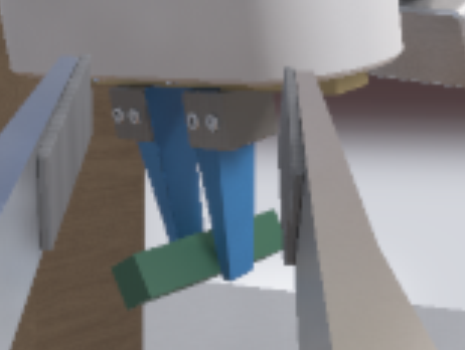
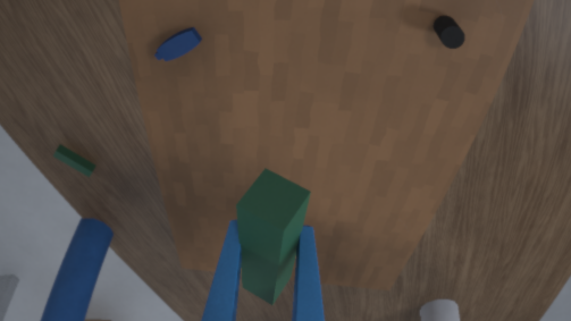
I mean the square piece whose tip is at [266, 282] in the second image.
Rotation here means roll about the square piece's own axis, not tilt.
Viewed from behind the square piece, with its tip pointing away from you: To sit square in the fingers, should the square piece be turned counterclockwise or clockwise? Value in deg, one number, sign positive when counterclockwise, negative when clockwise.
28
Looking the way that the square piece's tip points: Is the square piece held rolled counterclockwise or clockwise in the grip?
clockwise
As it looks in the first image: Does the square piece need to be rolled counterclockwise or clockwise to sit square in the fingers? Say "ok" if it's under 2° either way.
clockwise
